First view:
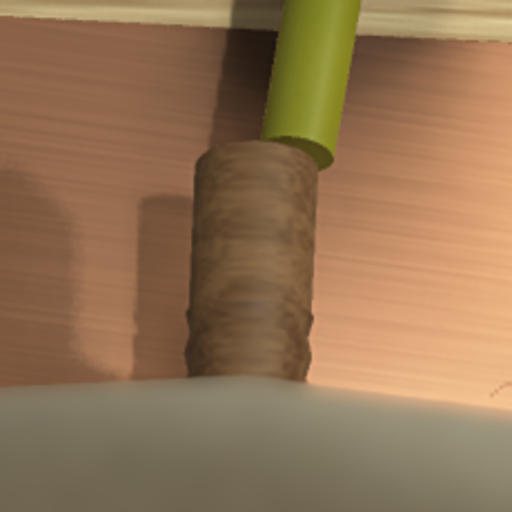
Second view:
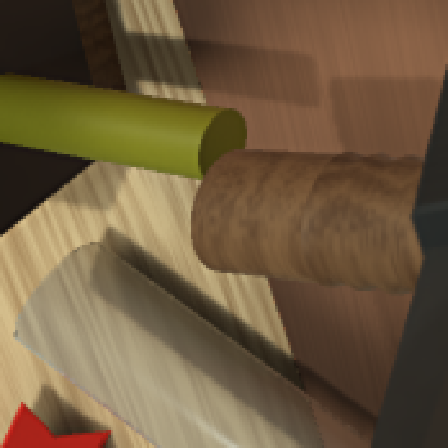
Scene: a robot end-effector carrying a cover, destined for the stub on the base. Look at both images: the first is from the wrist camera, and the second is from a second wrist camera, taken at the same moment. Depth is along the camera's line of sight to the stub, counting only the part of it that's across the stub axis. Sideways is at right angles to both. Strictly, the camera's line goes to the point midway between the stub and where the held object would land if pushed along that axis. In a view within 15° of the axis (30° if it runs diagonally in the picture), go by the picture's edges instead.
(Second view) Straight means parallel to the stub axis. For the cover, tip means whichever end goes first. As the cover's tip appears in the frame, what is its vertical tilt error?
Tip tilted down

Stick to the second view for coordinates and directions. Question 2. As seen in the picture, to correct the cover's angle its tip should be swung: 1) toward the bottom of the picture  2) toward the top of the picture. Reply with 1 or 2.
2

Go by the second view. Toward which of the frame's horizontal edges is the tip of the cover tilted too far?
Toward the bottom edge

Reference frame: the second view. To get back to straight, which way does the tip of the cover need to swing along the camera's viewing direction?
Toward the camera

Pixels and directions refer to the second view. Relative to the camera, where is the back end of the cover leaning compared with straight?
Toward the camera

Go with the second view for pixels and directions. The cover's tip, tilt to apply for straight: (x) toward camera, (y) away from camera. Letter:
x

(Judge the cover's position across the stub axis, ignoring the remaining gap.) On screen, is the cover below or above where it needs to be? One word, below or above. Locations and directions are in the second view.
below

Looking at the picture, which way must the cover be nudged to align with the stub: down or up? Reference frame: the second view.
Up

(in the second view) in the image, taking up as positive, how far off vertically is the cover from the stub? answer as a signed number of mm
-8 mm

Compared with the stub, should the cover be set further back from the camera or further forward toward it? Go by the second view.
Further back

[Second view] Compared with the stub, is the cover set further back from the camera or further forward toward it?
Further forward
